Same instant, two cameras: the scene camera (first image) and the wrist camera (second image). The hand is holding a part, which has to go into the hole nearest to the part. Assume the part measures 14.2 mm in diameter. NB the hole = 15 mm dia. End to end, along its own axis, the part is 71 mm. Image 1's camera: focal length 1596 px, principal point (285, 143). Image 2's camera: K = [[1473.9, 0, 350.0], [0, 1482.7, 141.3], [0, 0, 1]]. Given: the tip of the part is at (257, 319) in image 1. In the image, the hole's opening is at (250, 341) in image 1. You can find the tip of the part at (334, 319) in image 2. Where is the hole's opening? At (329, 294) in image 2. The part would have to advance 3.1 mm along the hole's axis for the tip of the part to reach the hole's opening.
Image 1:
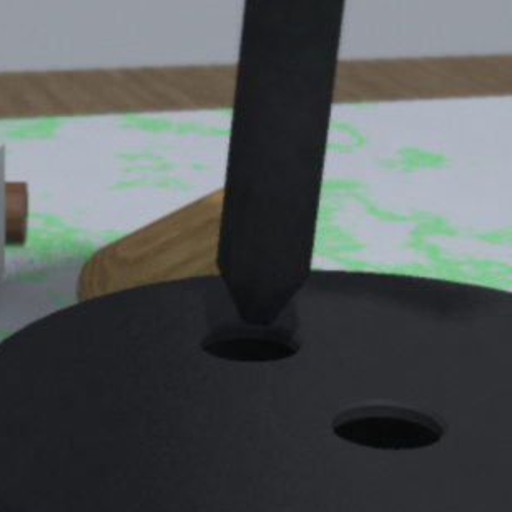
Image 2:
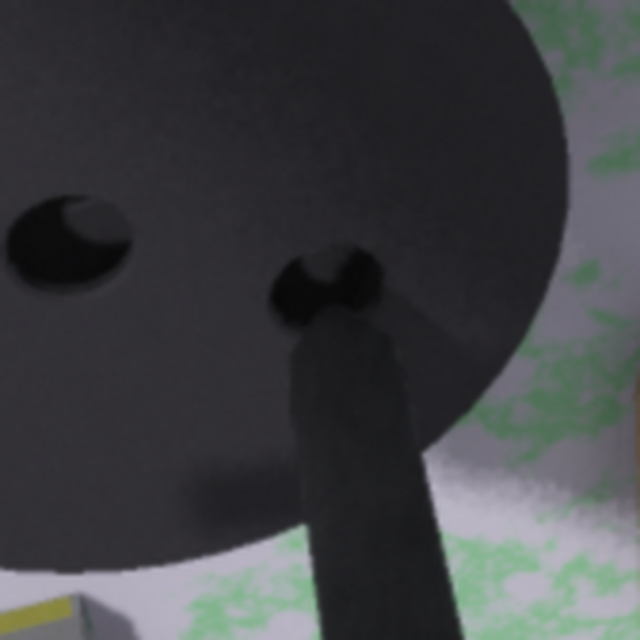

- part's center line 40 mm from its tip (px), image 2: (381, 580)
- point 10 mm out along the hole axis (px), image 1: (252, 278)
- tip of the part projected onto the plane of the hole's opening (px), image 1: (256, 338)
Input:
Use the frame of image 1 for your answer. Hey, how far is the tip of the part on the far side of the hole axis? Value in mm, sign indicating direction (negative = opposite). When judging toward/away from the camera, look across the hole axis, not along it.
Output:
+1.3
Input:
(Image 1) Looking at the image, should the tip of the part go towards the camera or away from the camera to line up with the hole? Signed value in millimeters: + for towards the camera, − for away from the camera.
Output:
+1.3
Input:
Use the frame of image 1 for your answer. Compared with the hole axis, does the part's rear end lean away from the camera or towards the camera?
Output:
towards
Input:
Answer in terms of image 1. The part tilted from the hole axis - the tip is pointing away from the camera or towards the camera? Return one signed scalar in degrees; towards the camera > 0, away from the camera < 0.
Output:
-2
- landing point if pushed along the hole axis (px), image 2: (329, 303)
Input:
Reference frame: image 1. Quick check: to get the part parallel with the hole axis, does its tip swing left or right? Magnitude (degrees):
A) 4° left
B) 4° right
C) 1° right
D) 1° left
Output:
B
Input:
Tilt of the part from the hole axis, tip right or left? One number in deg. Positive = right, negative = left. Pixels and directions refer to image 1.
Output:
-4
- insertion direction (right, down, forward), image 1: [-0.04, 0.97, 0.25]
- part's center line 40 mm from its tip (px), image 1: (287, 63)
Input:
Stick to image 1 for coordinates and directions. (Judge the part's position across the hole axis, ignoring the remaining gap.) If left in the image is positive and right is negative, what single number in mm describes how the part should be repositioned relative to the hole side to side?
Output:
+0.9 mm
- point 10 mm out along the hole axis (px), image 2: (346, 347)
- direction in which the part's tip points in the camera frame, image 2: [-0.13, -0.58, 0.80]
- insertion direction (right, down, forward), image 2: [-0.22, -0.57, 0.80]
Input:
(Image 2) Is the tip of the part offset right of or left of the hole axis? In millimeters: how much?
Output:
left, 0.4 mm
